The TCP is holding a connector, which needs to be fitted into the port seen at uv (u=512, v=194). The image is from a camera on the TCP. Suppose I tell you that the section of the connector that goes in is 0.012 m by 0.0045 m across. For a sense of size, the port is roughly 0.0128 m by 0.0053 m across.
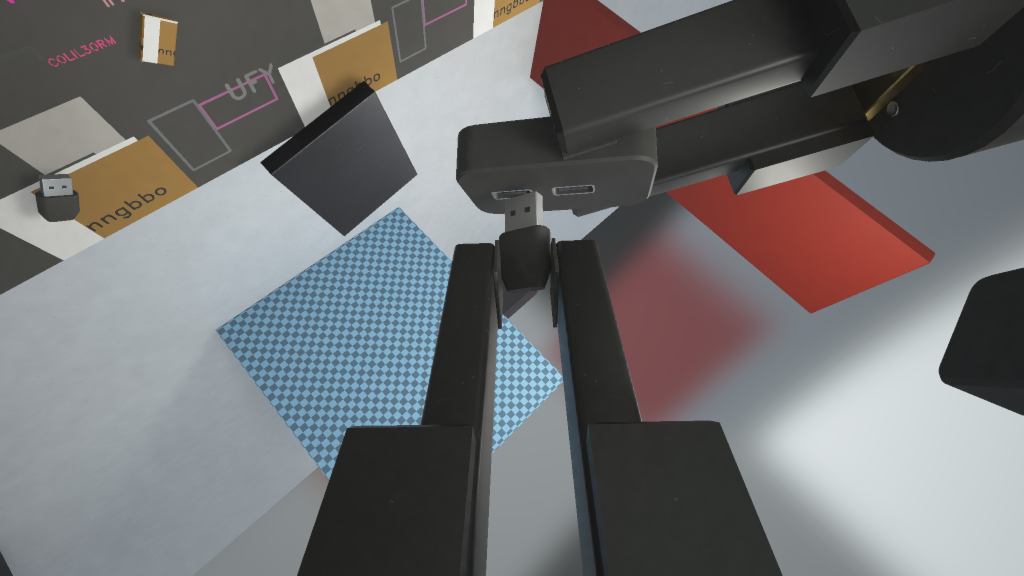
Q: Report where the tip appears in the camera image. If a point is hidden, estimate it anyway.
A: [523, 197]
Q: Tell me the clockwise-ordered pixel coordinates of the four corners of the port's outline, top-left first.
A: [492, 192], [529, 190], [532, 196], [496, 198]
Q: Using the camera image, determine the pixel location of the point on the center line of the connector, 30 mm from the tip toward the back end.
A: [525, 286]
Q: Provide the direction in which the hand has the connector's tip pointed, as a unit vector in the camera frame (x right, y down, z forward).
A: [-0.02, -0.98, 0.22]
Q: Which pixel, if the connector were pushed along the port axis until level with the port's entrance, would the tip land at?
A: [523, 186]
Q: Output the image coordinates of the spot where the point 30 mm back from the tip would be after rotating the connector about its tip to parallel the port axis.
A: [521, 287]
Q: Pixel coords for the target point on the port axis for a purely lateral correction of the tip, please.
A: [512, 204]
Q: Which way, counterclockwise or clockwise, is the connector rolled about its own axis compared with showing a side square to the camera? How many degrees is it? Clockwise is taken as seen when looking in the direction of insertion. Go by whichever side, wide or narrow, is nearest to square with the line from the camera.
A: counterclockwise, 29.0°
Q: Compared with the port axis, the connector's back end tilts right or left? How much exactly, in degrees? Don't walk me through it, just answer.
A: right, 2.1°
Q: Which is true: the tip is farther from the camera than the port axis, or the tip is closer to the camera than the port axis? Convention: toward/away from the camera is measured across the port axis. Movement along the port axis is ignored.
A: closer
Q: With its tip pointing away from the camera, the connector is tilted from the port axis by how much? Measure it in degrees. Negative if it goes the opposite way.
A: 1.4
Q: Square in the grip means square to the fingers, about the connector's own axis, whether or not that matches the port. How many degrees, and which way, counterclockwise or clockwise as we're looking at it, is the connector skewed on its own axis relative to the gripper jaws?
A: 28.9 degrees counterclockwise
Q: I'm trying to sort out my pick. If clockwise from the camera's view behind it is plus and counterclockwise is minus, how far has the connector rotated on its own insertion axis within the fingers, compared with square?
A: -28.9°
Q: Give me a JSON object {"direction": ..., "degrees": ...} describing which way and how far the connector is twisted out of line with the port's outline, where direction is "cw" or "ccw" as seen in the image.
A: {"direction": "ccw", "degrees": 19.0}
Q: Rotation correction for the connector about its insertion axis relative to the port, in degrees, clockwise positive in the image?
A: +19.0
